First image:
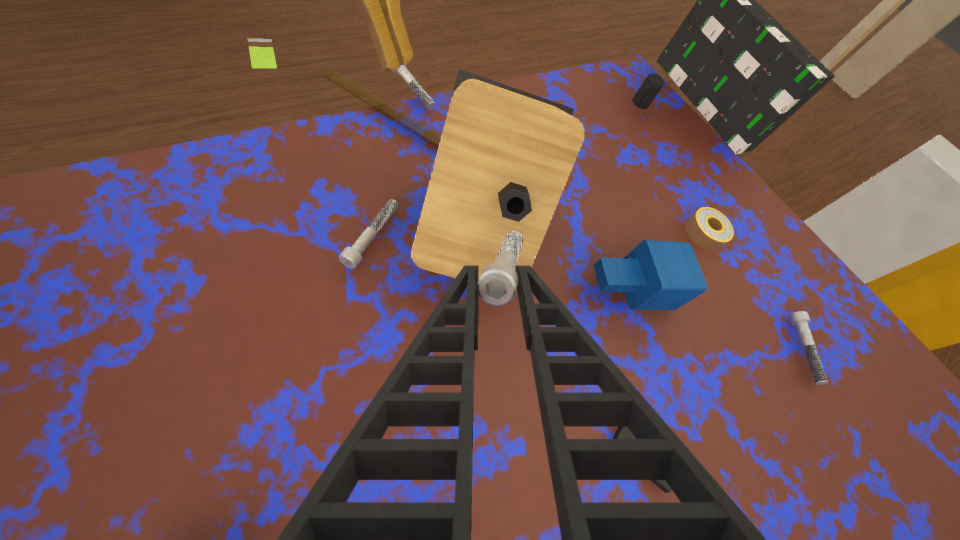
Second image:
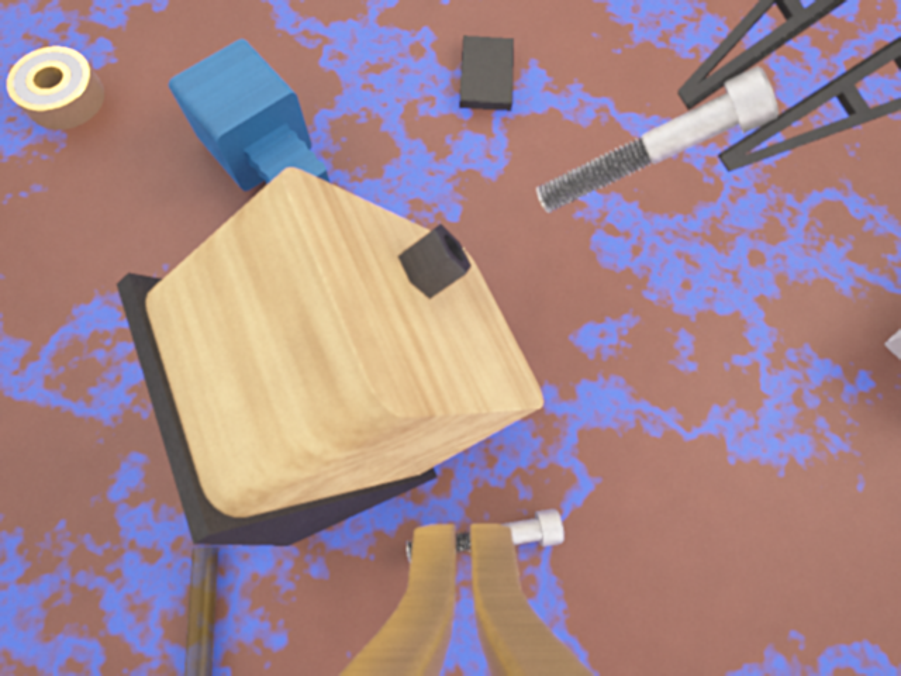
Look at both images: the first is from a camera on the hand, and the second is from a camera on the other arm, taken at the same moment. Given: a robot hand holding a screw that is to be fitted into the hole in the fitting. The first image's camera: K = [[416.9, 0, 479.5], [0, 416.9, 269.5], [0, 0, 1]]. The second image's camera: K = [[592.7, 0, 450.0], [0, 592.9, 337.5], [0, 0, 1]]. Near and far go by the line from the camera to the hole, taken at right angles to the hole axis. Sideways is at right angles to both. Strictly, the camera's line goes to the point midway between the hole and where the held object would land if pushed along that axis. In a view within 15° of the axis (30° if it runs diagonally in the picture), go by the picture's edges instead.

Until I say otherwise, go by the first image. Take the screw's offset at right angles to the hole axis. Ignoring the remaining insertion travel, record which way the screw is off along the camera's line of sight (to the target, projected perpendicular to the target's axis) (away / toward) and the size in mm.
Away, 6.3 mm
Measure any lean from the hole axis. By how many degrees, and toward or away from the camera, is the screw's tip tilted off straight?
9 degrees, away from the camera.
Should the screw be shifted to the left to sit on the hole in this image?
No
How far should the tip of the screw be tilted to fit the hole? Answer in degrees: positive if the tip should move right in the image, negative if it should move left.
-8°
